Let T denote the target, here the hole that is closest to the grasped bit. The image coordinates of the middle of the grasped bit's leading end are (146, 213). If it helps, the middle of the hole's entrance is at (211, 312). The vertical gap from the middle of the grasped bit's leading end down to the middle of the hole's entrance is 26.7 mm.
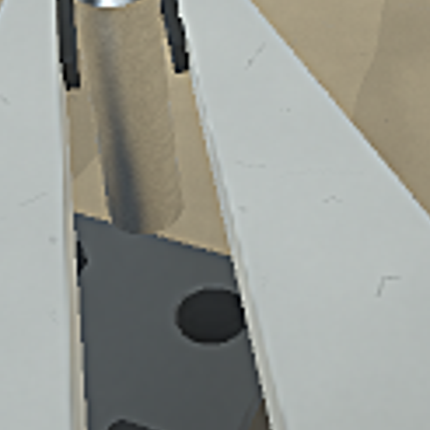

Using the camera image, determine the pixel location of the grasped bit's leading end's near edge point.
(148, 234)

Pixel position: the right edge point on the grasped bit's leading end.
(176, 209)

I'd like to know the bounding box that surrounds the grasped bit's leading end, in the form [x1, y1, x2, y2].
[117, 192, 176, 235]

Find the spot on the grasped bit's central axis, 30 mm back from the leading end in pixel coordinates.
(125, 70)

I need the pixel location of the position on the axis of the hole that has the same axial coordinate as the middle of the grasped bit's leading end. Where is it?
(198, 201)

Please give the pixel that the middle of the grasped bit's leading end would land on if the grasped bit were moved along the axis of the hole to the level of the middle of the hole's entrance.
(162, 324)
